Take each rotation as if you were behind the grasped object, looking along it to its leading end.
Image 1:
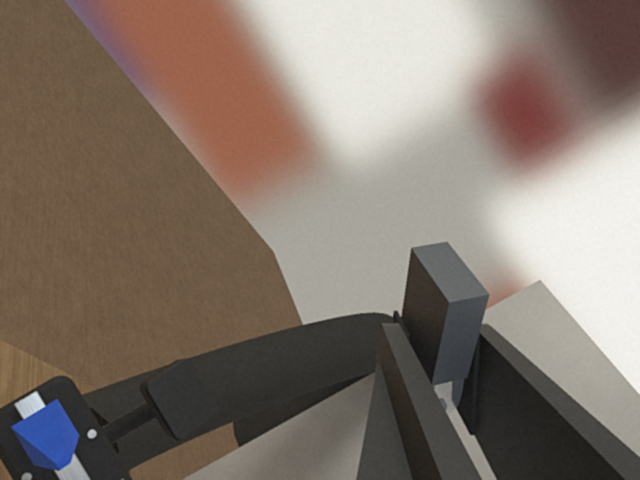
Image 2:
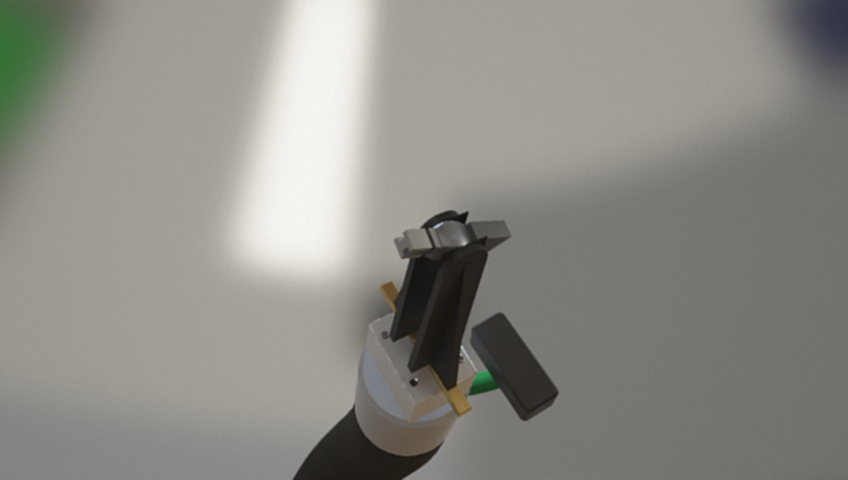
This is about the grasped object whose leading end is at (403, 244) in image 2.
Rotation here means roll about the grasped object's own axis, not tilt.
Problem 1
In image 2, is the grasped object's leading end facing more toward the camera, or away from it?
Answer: toward
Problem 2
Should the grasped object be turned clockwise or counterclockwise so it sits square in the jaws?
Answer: clockwise
